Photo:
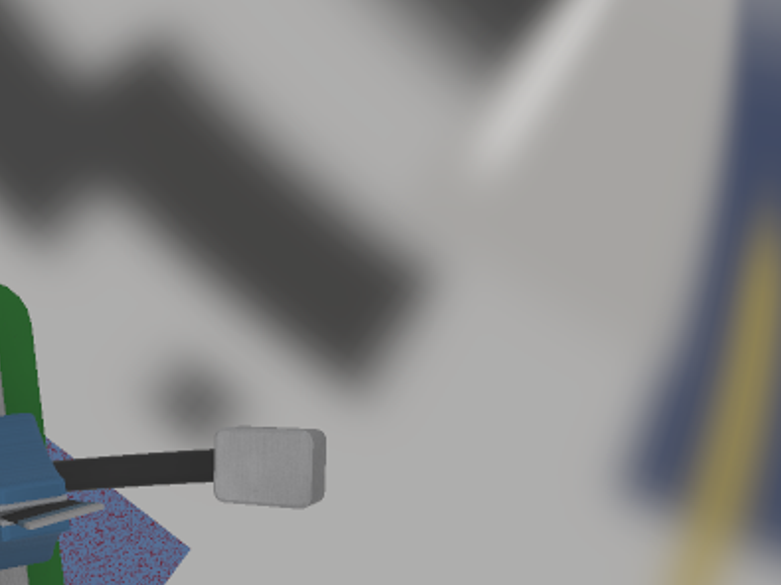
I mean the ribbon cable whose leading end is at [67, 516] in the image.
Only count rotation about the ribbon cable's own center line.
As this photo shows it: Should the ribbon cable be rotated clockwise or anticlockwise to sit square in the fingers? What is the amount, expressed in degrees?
6 degrees clockwise
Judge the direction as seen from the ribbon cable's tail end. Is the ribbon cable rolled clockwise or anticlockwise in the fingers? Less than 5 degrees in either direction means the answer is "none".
Clockwise
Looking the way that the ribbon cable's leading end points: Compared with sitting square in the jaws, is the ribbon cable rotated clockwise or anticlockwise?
Clockwise
